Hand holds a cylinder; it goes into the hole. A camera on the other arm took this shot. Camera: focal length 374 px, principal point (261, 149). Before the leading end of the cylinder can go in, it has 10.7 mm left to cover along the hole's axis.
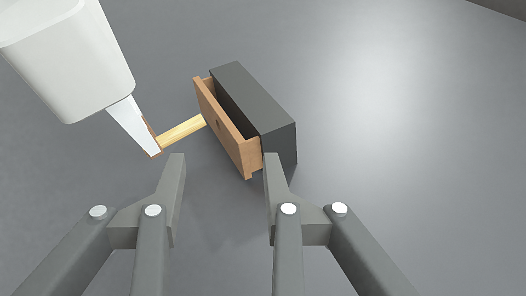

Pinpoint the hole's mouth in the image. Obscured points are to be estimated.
(218, 125)
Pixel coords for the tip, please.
(203, 119)
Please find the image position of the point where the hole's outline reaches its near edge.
(219, 125)
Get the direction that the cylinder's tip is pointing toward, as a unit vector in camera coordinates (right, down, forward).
[0.86, -0.49, 0.14]
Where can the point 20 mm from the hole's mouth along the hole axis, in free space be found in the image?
(197, 133)
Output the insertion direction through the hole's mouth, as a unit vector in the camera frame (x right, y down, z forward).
[0.89, -0.36, 0.26]
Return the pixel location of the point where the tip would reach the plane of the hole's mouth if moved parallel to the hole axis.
(215, 115)
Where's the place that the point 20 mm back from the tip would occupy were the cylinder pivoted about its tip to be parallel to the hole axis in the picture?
(181, 127)
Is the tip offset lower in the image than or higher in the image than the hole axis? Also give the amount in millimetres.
10 mm higher
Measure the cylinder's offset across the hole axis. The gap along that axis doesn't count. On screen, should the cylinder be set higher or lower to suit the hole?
lower
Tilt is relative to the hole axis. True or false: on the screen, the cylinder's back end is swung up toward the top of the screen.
False
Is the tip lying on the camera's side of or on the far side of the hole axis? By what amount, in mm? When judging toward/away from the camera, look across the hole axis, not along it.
Can't tell exactly from this view: probably between 20 mm to the camera's side and 0 mm. I'd look again from closer, or from another side.
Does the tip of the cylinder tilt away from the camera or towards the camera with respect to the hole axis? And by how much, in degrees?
6° towards
